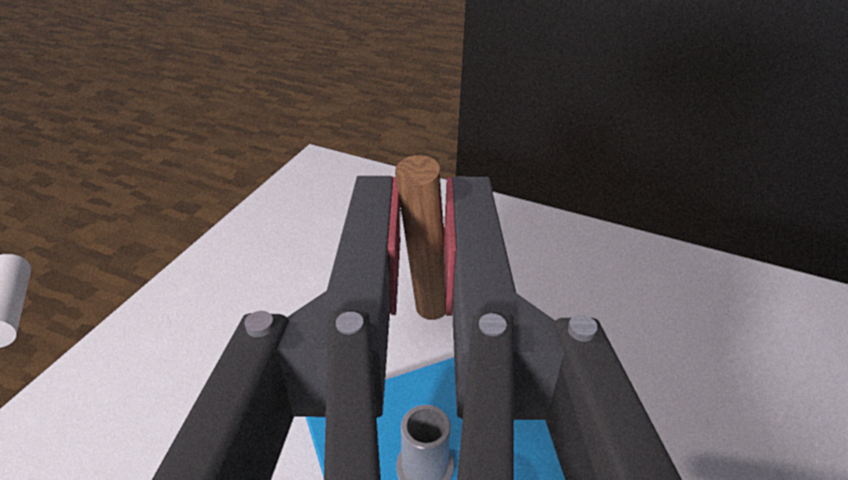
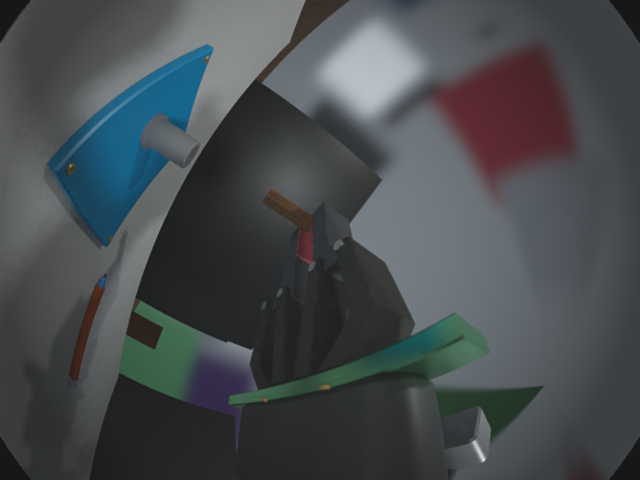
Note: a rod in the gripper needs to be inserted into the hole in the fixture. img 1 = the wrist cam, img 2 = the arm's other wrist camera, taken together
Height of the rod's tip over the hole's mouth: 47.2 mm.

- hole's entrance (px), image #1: [425, 425]
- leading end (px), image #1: [432, 305]
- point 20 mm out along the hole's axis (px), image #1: [426, 389]
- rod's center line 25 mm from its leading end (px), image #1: [426, 249]
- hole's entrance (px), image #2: [191, 155]
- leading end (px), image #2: [266, 195]
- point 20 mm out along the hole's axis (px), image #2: [222, 175]
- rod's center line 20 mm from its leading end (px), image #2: [295, 214]
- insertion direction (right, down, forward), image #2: [-0.76, -0.50, -0.41]
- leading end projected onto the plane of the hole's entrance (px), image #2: [198, 150]
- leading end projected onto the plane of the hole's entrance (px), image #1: [429, 400]
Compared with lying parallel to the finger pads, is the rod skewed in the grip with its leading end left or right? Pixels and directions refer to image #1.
right
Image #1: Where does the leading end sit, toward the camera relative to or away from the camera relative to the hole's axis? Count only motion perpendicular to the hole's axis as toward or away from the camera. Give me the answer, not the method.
away
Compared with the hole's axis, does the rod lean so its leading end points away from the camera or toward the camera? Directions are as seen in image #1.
away
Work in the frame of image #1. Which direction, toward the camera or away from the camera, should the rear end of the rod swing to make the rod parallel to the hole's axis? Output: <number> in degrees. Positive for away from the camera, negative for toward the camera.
9
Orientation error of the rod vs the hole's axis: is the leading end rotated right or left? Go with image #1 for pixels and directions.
right
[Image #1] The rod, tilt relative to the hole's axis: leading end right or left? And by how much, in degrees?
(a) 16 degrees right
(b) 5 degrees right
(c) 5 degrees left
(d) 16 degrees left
b
